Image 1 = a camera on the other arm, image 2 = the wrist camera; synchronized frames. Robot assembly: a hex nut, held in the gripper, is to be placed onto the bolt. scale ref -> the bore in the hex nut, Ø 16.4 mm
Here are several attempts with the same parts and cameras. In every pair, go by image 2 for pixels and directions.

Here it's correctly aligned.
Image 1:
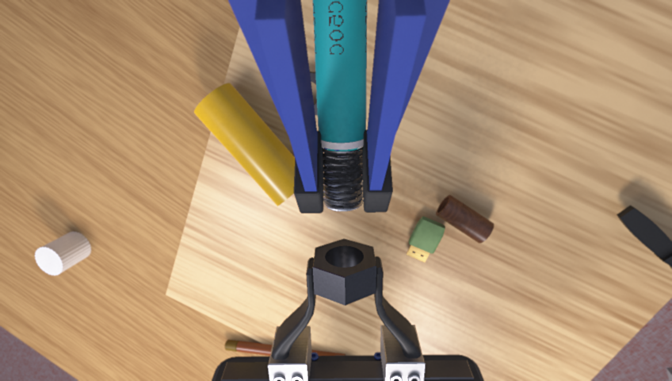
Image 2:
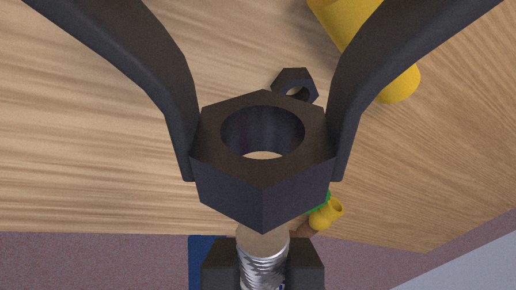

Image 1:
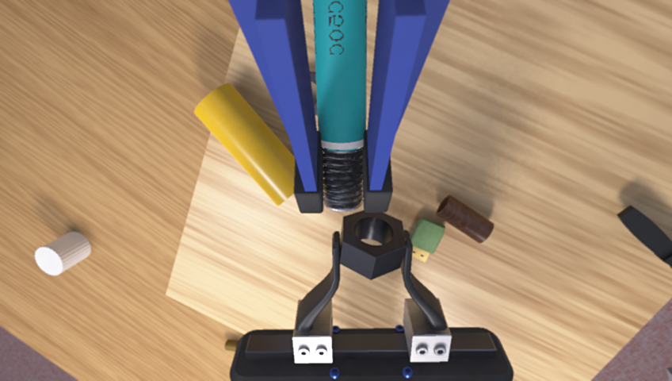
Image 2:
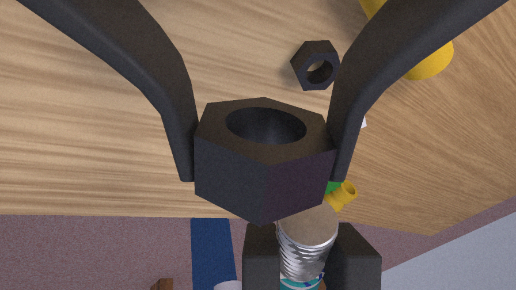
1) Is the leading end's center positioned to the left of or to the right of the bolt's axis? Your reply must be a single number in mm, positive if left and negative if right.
12.6
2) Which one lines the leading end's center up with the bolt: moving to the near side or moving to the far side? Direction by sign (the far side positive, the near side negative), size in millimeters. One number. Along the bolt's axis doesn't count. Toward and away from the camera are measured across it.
-0.5
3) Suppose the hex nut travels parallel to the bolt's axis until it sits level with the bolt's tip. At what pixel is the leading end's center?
[259, 210]

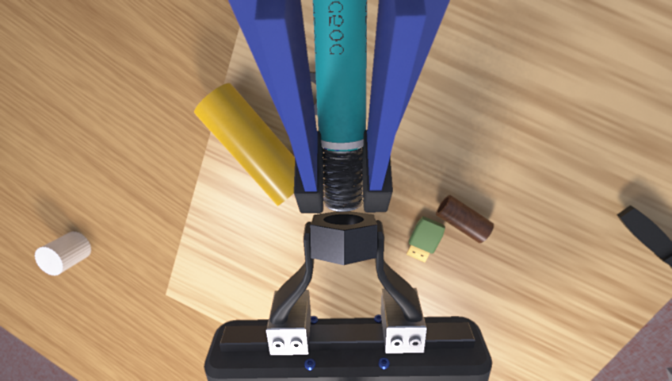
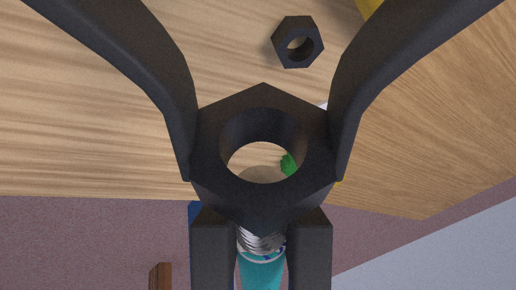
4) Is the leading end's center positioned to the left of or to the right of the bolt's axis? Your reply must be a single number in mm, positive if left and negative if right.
0.0
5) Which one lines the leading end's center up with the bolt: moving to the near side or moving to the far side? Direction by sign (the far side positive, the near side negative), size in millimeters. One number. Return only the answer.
0.1
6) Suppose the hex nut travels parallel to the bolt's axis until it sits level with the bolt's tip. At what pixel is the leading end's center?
[261, 189]

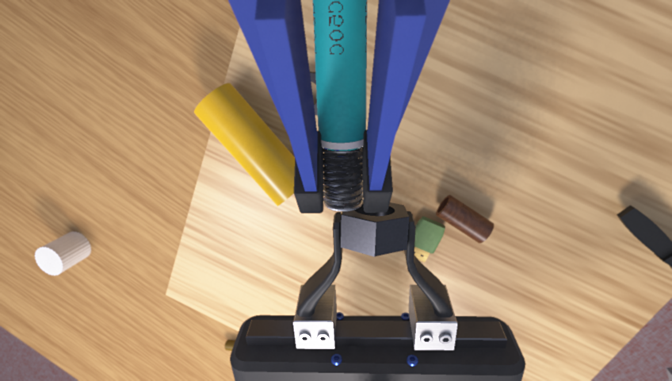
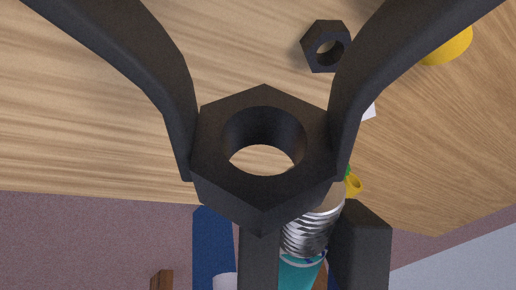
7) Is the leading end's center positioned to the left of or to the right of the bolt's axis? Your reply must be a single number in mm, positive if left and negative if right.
12.2
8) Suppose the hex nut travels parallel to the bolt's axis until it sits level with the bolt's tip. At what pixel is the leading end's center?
[260, 181]

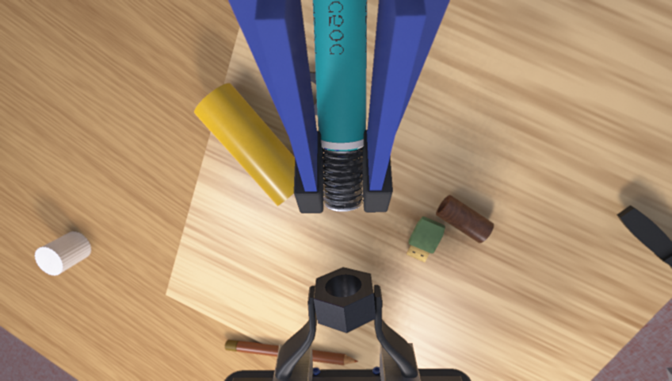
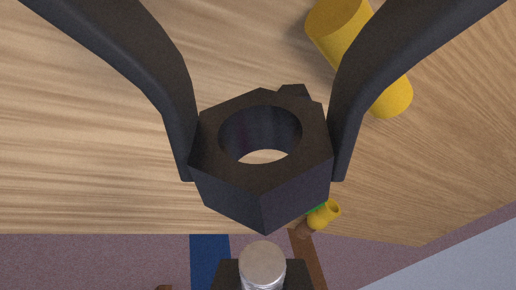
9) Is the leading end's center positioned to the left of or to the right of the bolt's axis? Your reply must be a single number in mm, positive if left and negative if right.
-0.7
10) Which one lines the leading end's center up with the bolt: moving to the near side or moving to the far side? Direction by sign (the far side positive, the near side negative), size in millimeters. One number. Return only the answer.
-2.3
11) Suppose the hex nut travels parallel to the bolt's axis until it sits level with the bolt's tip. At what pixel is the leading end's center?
[264, 254]

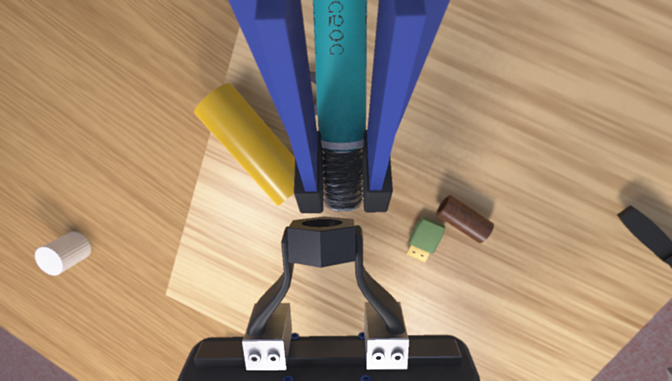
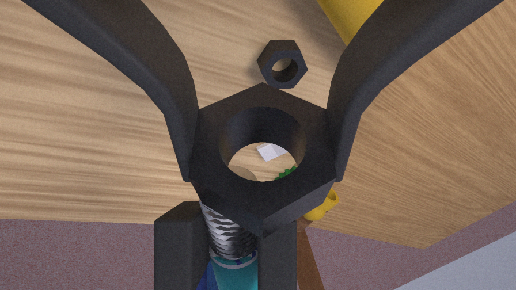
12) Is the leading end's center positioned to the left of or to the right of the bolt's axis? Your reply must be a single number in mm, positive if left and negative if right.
-8.3
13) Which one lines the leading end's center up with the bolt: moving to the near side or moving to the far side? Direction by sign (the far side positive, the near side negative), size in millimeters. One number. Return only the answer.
3.0
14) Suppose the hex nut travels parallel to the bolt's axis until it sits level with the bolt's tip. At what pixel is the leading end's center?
[262, 193]
